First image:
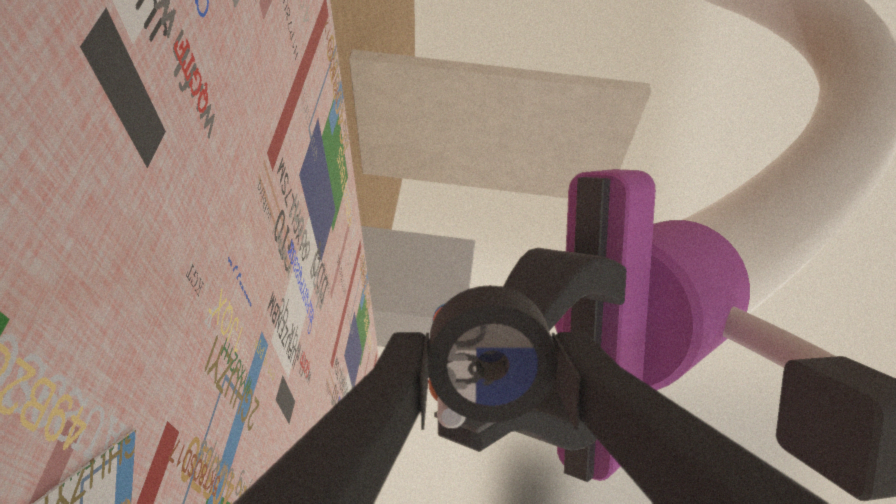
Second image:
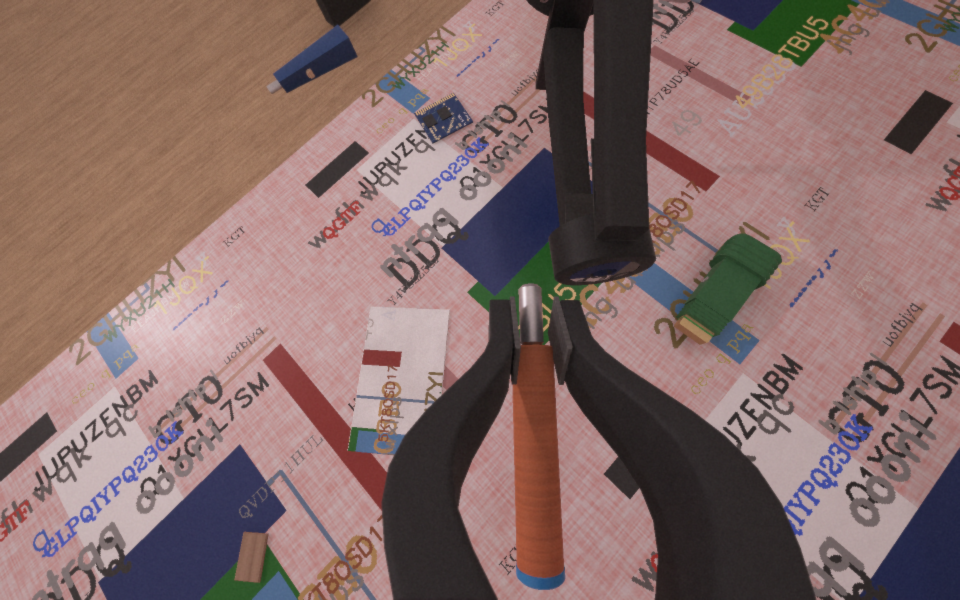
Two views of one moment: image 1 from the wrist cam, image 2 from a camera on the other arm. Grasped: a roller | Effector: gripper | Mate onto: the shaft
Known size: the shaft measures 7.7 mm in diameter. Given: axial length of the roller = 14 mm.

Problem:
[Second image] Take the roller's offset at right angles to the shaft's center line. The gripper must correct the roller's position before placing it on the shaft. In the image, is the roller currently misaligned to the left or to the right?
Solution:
To the right

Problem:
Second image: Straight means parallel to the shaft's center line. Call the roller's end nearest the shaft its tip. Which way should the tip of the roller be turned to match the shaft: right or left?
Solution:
Left

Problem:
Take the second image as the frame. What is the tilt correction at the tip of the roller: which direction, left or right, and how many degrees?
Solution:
Left, 6°

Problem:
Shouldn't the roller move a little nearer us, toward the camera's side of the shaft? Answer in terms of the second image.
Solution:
No

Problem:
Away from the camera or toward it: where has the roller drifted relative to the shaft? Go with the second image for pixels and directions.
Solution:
Toward it

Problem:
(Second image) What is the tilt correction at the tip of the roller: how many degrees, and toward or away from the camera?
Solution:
2° toward the camera

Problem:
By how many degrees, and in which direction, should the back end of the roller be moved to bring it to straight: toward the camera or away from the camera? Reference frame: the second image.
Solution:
2°, away from the camera
